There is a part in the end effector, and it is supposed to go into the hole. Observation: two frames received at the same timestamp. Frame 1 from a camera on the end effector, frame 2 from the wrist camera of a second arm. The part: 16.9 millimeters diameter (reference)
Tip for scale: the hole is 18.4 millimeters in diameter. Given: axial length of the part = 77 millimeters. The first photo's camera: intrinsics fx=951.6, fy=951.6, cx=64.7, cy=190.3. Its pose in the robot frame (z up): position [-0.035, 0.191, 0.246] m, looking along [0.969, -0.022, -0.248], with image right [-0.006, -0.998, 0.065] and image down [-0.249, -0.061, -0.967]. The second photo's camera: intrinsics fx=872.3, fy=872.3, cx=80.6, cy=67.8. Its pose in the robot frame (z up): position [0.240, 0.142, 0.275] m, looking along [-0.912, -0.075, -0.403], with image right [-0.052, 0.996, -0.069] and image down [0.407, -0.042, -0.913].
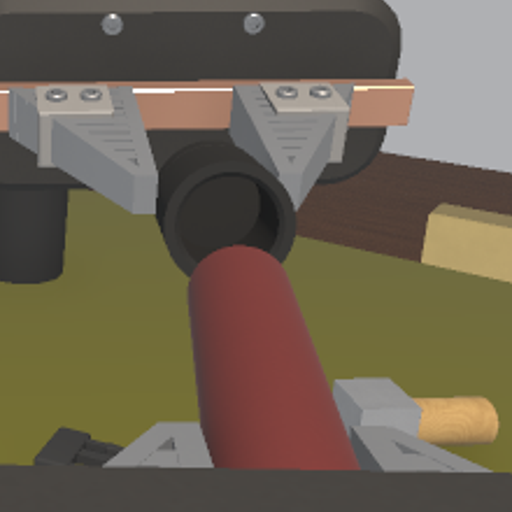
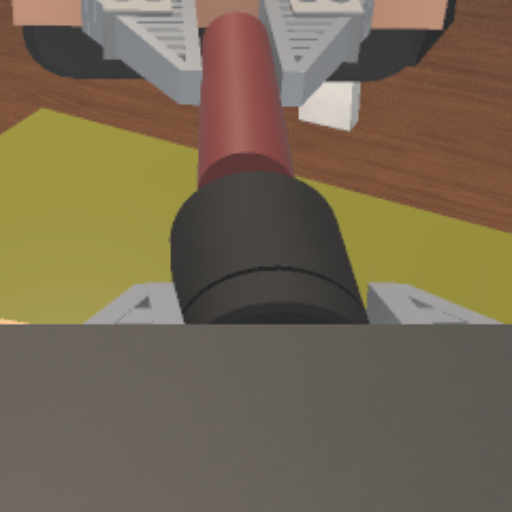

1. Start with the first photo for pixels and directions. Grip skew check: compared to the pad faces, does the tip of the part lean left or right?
right

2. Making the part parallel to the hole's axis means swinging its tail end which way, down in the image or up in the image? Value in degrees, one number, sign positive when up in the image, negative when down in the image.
6

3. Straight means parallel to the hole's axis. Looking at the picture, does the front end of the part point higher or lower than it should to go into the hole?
higher

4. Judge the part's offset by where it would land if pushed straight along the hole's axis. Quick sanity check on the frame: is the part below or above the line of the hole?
Below

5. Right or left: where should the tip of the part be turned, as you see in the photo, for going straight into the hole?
left

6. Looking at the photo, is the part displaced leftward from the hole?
Yes
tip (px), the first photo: [238, 294]
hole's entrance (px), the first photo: [230, 226]
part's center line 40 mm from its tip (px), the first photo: [268, 420]
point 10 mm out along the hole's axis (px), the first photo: [239, 239]
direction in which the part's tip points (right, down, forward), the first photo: [0.08, -0.29, 0.95]
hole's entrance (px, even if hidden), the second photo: [253, 240]
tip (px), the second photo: [246, 196]
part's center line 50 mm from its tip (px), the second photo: [238, 85]
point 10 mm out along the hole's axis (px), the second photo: [246, 200]
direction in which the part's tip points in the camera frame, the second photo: [-0.14, 0.36, -0.92]
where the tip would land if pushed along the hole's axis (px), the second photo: [260, 276]
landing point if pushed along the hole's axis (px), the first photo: [220, 261]

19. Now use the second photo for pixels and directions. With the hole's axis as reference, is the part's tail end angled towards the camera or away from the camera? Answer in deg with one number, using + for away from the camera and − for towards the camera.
6

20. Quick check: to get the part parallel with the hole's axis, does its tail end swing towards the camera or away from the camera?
towards
